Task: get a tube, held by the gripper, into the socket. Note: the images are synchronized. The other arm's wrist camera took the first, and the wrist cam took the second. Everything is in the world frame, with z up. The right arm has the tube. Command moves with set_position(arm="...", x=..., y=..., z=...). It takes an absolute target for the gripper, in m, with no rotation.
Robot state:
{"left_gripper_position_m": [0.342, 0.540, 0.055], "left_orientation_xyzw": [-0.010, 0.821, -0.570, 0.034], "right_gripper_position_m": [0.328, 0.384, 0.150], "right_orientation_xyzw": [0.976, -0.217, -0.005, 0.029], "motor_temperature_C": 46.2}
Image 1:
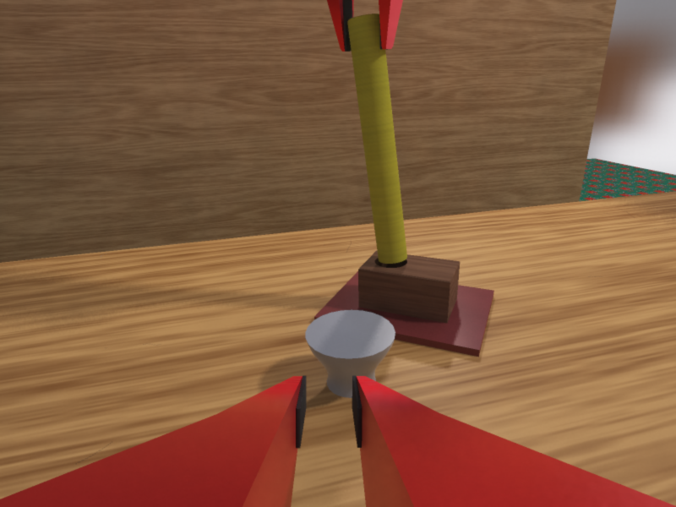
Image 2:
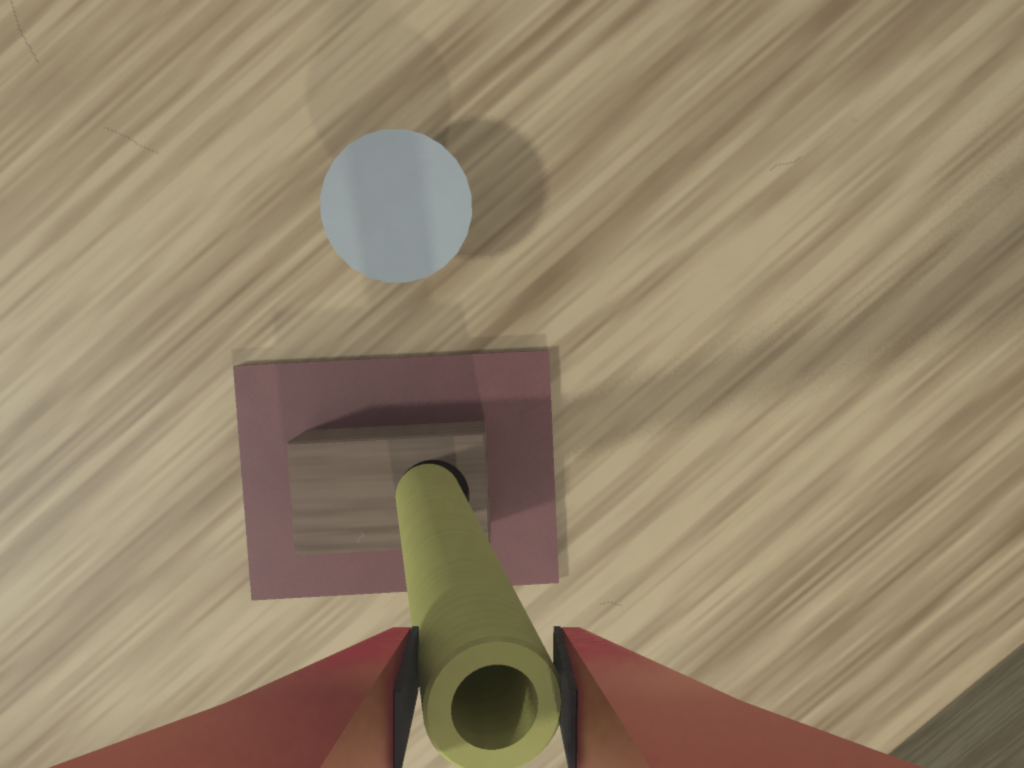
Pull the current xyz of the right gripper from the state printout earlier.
[0.328, 0.384, 0.150]
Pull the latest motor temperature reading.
46.2 C
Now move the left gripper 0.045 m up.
set_position(arm="left", x=0.342, y=0.540, z=0.100)
